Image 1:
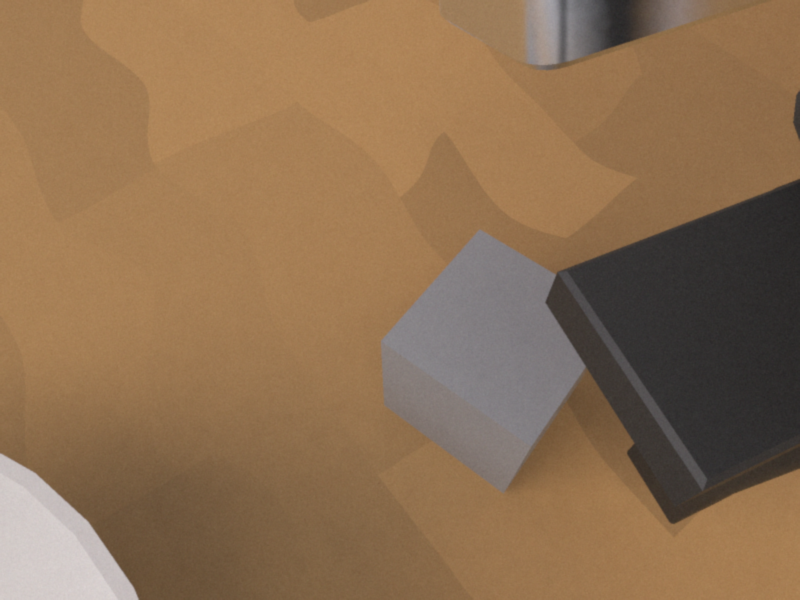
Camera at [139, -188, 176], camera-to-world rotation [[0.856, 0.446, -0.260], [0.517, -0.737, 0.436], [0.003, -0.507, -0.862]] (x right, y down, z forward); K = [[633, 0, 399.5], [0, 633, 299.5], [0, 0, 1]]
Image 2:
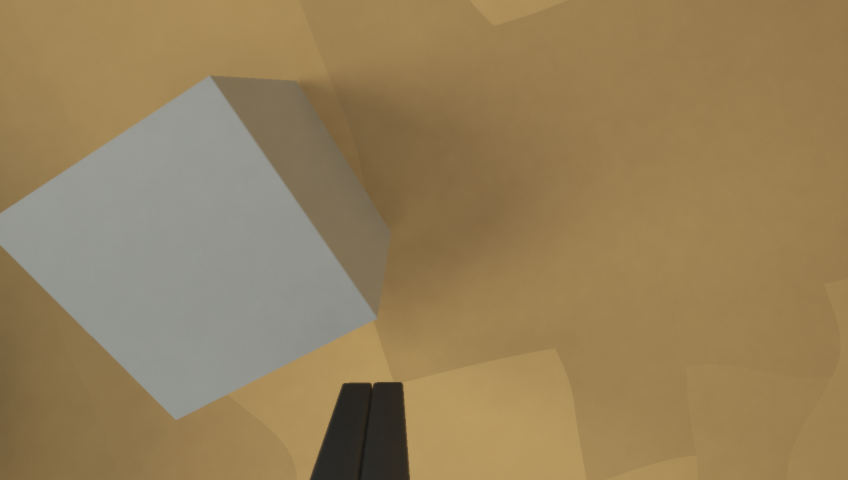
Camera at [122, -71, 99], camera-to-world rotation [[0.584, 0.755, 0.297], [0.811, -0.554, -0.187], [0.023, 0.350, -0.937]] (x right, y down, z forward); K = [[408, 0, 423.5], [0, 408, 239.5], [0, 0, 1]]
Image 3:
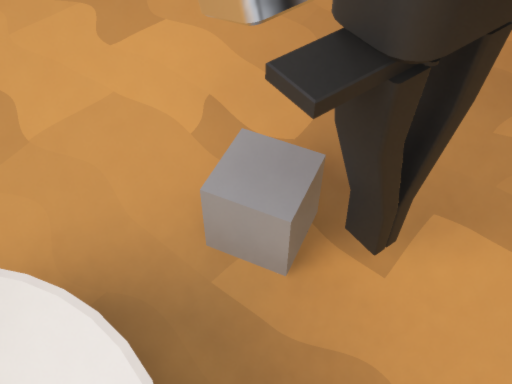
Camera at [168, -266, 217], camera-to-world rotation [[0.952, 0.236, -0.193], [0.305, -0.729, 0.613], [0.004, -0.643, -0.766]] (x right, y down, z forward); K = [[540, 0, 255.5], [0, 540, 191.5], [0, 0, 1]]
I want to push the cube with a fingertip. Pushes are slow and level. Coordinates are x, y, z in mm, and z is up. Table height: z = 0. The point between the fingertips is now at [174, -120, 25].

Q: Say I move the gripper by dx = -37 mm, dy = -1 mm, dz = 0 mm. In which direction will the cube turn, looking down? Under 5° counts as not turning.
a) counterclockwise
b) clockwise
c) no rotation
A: b

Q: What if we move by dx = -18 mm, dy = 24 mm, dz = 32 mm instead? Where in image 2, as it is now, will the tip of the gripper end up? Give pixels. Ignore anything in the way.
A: [415, 425]

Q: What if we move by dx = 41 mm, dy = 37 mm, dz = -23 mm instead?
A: [564, 384]

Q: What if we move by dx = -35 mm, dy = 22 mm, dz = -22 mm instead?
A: [365, 215]
